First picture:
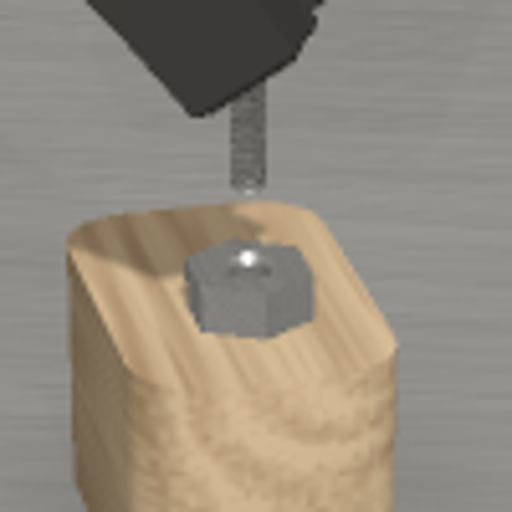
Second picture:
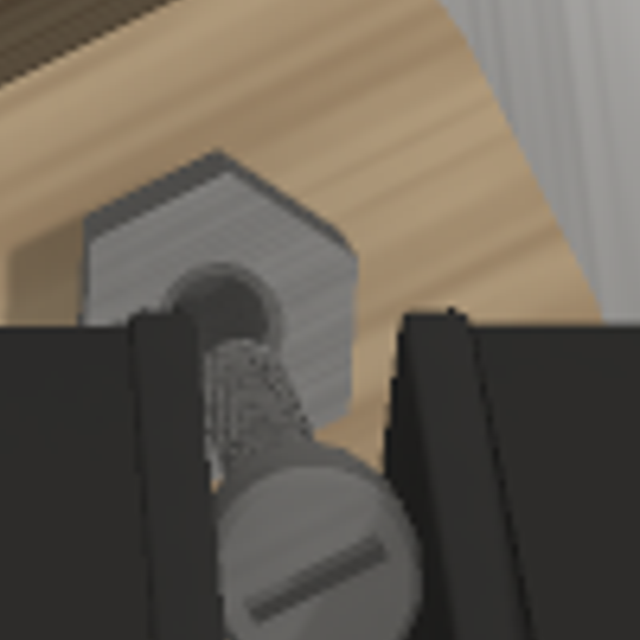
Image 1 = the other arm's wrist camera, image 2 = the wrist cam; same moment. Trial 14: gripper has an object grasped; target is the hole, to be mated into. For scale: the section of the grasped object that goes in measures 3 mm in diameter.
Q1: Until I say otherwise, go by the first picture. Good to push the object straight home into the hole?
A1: Yes. It's lined up and straight, so guide it straight in.
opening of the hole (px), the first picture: (249, 266)
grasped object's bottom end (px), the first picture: (248, 185)
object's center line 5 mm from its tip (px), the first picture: (248, 127)
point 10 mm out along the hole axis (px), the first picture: (249, 150)
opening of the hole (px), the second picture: (220, 327)
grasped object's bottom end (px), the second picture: (241, 383)
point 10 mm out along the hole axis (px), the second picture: (250, 407)
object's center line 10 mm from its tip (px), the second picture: (276, 476)
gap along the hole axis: 7.0 mm
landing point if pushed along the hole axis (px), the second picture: (220, 328)
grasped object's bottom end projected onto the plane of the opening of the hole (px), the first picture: (249, 266)
